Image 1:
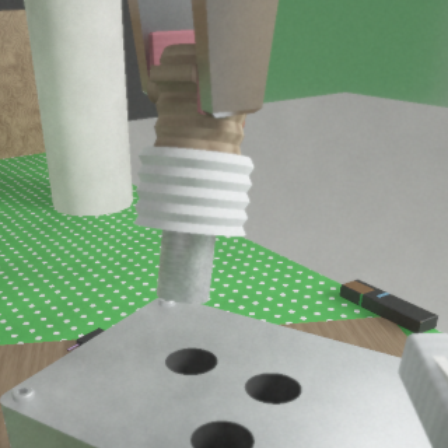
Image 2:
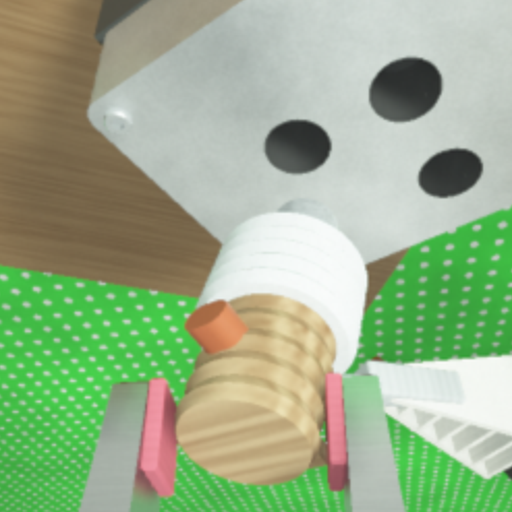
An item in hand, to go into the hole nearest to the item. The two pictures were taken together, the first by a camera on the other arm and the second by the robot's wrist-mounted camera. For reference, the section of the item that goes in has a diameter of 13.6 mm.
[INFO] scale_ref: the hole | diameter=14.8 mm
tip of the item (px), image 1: [182, 298]
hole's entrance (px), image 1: [191, 361]
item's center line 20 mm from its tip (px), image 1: [190, 219]
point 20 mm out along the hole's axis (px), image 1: [190, 296]
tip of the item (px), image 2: [306, 225]
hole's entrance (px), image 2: [297, 148]
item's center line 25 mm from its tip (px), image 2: [284, 303]
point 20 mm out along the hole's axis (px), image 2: [300, 214]
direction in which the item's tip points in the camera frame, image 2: [0.17, -0.72, 0.68]
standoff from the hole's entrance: 20.5 mm
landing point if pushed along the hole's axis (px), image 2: [303, 158]
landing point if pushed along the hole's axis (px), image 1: [184, 365]

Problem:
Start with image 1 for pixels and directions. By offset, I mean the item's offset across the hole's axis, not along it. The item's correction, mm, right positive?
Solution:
2.0 mm

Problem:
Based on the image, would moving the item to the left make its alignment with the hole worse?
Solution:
Yes

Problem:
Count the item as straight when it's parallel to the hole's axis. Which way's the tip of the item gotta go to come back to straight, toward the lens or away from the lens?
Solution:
Away

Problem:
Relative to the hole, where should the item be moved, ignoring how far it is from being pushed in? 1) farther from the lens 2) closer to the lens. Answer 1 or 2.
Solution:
1

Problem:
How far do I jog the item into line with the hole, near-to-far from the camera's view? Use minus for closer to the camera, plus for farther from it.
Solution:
+2.3 mm

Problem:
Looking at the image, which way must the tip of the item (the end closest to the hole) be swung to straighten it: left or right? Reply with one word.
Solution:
right
